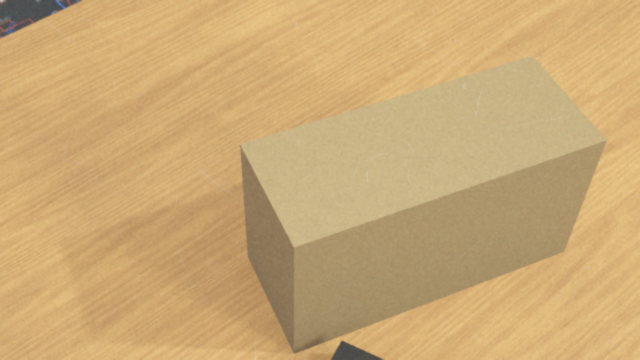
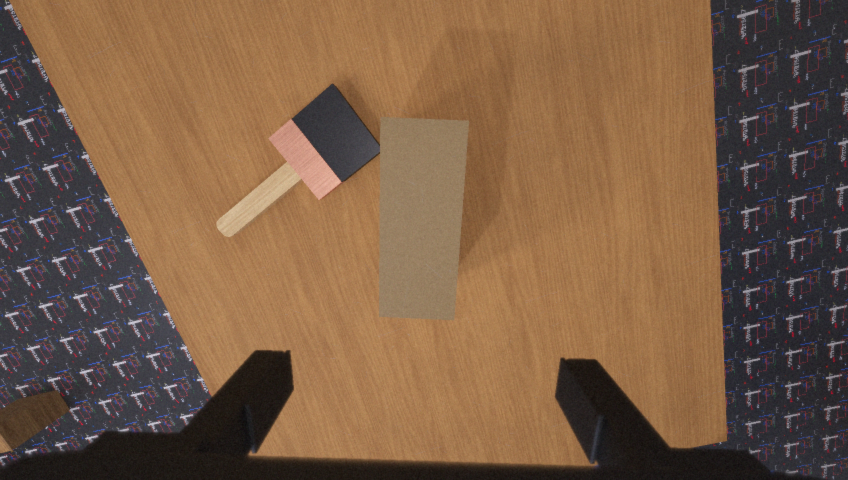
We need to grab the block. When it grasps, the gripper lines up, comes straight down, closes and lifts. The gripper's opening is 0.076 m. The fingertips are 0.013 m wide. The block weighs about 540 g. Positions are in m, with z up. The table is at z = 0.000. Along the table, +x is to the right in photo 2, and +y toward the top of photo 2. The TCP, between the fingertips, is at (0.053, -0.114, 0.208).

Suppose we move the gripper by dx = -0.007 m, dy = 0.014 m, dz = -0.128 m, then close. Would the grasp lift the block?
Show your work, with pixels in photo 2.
Open fingertips: (361, 228) and (473, 231)
Their height above the table: 0.080 m
Way in: clear.
Between the pads: nothing. They close 0.003 m short of it.
Answer: No.

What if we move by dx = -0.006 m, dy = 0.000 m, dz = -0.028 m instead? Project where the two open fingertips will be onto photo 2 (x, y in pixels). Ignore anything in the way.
(308, 321) and (511, 326)

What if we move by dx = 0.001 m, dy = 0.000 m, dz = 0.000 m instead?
(297, 369) and (562, 377)

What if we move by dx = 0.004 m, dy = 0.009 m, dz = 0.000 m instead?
(303, 341) and (575, 348)

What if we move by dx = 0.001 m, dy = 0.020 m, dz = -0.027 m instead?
(321, 272) and (535, 277)
